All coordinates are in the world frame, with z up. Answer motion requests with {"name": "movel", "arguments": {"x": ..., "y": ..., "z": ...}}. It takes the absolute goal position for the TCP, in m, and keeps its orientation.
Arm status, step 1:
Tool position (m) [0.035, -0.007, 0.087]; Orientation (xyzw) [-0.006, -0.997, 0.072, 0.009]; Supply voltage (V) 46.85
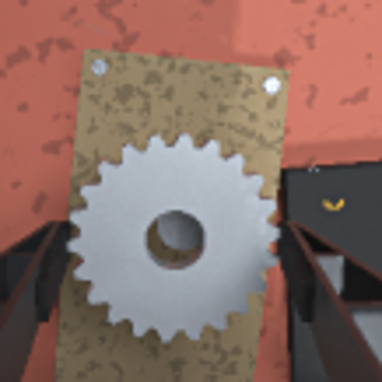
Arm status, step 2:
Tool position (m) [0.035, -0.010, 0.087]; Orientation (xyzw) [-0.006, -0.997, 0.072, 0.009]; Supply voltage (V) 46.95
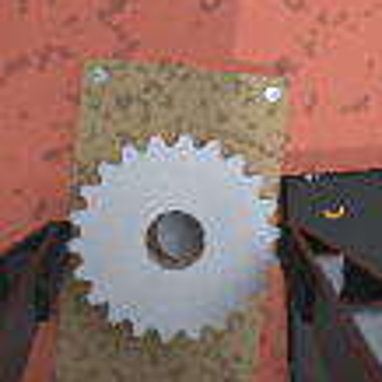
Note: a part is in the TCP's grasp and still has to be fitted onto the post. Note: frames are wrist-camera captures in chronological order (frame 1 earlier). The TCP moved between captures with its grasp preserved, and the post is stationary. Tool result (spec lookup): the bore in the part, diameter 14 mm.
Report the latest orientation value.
[-0.006, -0.997, 0.072, 0.009]
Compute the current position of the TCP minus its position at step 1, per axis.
[0.000, -0.003, 0.000]
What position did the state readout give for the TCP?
[0.035, -0.010, 0.087]
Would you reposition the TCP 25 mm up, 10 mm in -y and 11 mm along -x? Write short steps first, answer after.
Now at [0.035, -0.010, 0.087]
Move by [-0.011, -0.010, 0.025]
x: 0.035 - 0.011 = 0.024
y: -0.010 - 0.010 = -0.020
z: 0.087 + 0.025 = 0.112
=> {"name": "movel", "arguments": {"x": 0.024, "y": -0.020, "z": 0.112}}
